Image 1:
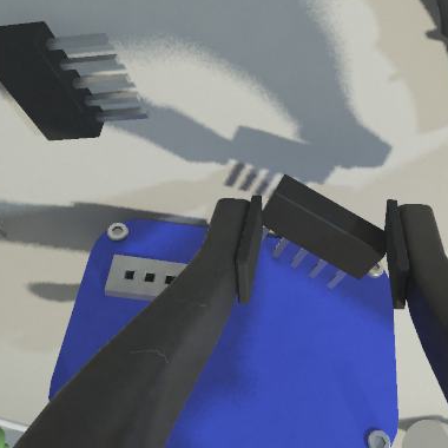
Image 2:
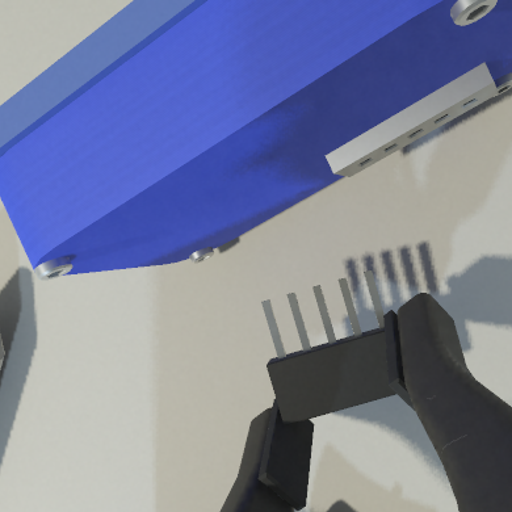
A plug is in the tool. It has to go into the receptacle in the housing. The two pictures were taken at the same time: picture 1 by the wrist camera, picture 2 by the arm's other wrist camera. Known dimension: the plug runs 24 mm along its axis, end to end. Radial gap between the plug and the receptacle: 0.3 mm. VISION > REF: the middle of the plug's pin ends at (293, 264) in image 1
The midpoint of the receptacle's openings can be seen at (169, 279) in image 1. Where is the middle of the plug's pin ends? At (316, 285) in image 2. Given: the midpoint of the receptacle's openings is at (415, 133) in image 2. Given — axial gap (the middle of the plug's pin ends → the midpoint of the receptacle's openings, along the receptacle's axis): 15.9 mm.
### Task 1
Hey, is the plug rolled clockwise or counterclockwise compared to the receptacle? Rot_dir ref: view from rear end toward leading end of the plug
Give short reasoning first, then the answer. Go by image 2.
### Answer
Across its leading end, its midline runs from (261, 301) to (371, 270)
Matched to the receptacle, that would run from (266, 299) to (369, 271)
So it's rolled about 19° clockwise
Final answer: Clockwise

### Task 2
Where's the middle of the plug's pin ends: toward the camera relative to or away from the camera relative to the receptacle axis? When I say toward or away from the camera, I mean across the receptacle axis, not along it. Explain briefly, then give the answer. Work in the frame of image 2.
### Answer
Image 2: leading end at (316, 285), receptacle at (415, 133)
Image 1: leading end at (293, 264), receptacle at (169, 279)
Let g be the gap along the axis, d the offset away from image 2's camera, and s the offset to the right in image 2
s ≈ -28.1 mm
In image 2 it looks 16.4 mm out along the axis: 0.98 g + 0.21 d + 0.03 s = 16.4
In image 1 it looks 3.0 mm out along the axis: 0.41 g + 0.84 d + 0.36 s = 3.0
Solving: g = 15.9 mm, d = 7.8 mm
Final answer: Away

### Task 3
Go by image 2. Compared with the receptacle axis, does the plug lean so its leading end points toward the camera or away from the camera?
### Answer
Toward

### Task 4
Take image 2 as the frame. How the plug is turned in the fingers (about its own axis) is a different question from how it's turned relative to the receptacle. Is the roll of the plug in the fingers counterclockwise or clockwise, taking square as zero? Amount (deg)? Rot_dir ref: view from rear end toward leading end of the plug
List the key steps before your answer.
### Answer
Across its leading end, its midline runs from (261, 301) to (371, 270)
Square in the fingers, that would run from (266, 299) to (369, 271)
So it's rolled about 18° clockwise
Final answer: 18° clockwise

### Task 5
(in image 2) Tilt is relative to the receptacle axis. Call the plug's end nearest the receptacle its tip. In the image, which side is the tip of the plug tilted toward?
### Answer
Right

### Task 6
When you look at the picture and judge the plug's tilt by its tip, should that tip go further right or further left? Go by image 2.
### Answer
The tip should go further left.
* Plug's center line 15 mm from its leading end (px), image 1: (318, 234)
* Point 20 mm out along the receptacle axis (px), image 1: (170, 242)
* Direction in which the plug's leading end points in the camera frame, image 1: [-0.37, 0.57, 0.73]
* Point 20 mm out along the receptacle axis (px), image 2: (465, 237)
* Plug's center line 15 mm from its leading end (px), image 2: (338, 360)
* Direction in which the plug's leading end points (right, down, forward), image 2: [-0.28, -0.96, -0.08]
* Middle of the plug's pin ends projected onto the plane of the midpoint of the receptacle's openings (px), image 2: (281, 211)
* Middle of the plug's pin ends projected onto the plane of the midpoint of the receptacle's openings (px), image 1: (282, 291)
